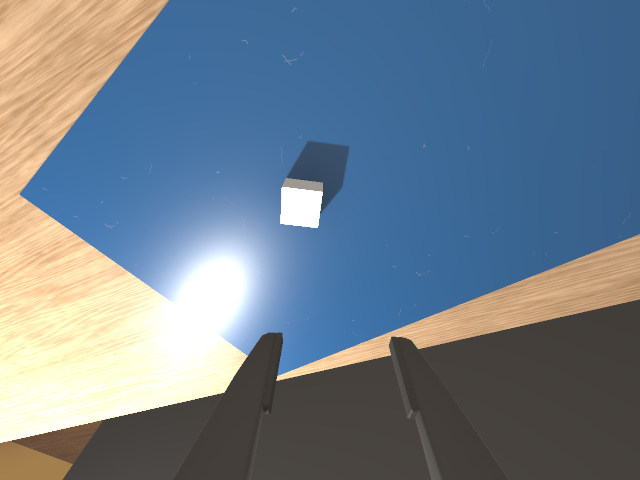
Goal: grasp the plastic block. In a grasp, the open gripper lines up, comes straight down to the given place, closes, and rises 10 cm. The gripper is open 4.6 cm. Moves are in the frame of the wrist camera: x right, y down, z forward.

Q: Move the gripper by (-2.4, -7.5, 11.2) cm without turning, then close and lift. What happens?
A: It's held firmly, and lifts cleanly.

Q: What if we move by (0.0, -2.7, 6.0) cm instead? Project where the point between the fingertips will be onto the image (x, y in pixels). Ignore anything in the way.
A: (330, 262)

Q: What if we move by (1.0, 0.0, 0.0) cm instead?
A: (360, 338)

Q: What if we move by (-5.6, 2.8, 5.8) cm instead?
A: (247, 343)

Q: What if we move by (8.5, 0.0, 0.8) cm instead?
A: (518, 331)

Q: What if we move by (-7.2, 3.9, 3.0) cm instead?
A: (204, 384)

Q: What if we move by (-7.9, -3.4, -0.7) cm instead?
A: (139, 262)

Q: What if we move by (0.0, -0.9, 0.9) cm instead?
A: (334, 312)
